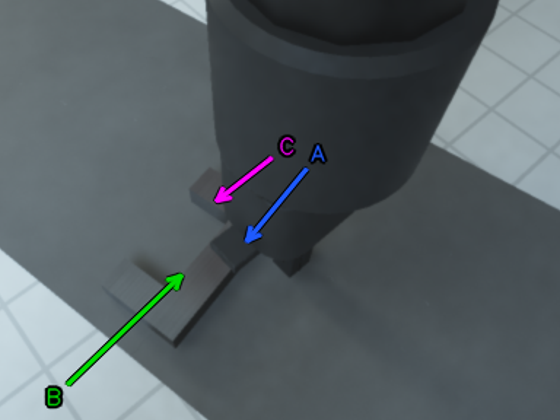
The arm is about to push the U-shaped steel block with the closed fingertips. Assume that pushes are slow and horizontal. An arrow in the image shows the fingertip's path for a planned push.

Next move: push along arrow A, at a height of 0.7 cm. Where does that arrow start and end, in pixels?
From (305, 169) to (247, 240)

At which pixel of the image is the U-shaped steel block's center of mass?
(201, 257)

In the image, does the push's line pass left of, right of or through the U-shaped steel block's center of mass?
Right of it

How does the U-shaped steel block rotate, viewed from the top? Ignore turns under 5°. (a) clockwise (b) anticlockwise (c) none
a
